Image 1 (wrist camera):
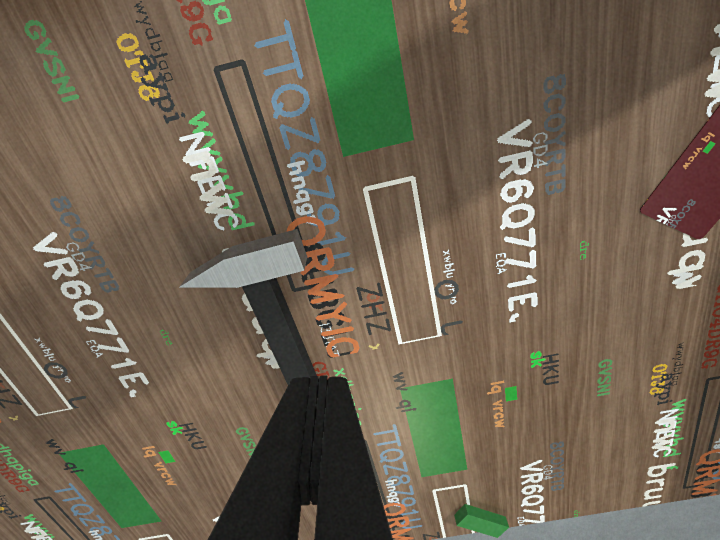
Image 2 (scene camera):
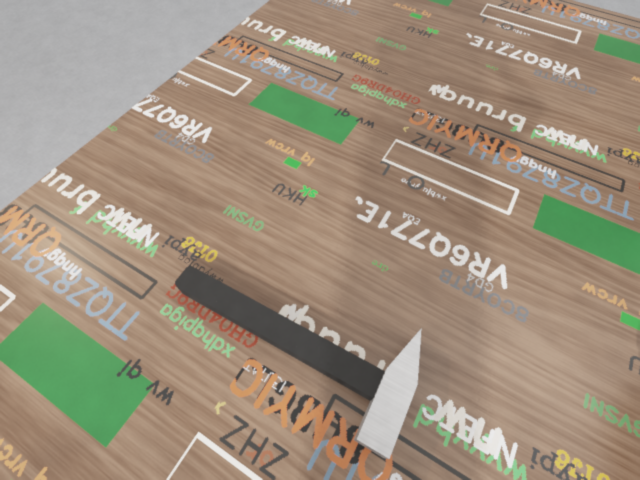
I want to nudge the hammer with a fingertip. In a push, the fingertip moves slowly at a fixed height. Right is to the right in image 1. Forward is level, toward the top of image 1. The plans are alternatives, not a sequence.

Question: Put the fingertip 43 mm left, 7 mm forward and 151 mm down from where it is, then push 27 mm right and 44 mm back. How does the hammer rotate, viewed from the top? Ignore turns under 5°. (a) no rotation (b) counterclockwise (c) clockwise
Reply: c

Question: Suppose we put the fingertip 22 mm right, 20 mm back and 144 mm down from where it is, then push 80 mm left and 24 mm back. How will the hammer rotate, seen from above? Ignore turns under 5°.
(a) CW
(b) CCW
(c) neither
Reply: c

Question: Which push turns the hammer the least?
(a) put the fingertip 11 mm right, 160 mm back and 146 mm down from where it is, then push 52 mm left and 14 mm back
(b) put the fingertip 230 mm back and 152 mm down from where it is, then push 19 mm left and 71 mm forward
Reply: (b)

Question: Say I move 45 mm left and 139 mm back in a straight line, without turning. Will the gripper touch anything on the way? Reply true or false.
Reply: false

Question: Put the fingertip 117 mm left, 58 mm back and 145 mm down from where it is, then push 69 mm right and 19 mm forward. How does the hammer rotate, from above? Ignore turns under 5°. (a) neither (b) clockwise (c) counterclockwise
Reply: a

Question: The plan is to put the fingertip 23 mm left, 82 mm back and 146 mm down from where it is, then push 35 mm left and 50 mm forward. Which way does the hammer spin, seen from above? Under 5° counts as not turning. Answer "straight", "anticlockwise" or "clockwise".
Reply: clockwise

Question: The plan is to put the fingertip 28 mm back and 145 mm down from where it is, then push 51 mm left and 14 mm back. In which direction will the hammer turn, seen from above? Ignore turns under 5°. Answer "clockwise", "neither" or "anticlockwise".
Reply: neither

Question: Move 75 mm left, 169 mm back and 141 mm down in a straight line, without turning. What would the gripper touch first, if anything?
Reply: Nothing

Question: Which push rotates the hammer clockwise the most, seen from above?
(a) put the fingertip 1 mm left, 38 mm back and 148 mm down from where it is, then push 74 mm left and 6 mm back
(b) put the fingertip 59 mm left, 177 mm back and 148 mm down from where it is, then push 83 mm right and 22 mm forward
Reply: (a)

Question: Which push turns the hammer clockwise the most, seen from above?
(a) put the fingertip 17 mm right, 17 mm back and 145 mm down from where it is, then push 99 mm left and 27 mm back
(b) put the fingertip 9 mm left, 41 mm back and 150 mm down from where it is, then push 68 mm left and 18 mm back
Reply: (b)
